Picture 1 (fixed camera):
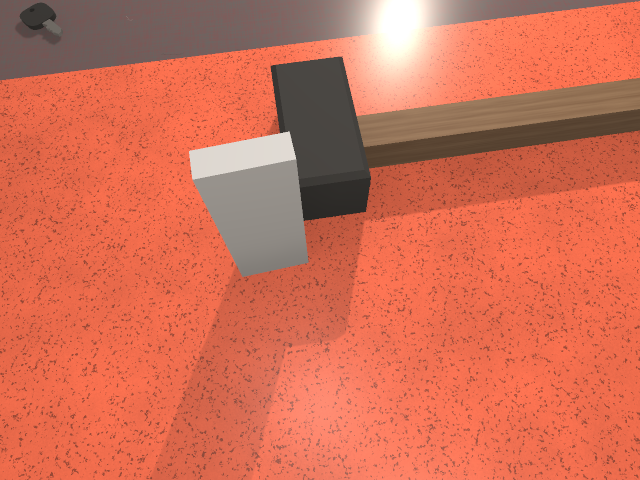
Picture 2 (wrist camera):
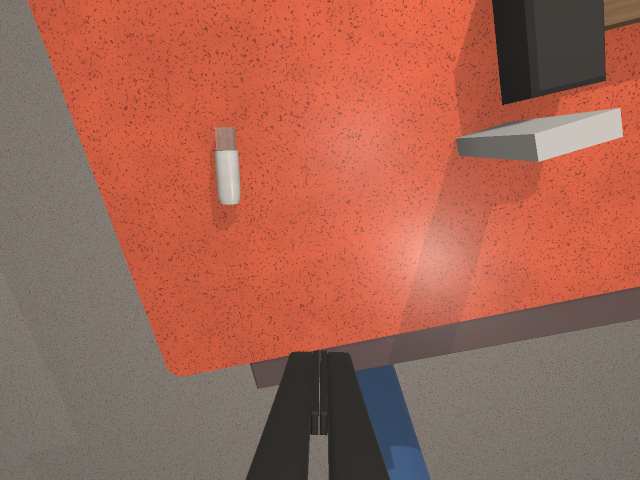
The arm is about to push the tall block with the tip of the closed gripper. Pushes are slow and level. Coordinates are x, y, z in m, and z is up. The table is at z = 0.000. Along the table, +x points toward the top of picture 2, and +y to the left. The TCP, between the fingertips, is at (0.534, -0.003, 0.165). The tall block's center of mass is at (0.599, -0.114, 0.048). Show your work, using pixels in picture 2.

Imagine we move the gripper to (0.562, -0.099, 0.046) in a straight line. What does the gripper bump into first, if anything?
Path of the gripper's tip: (319, 359) to (484, 203)
Height above the table: 0.165 m to 0.046 m
Nothing is in the way.
Answer: Nothing
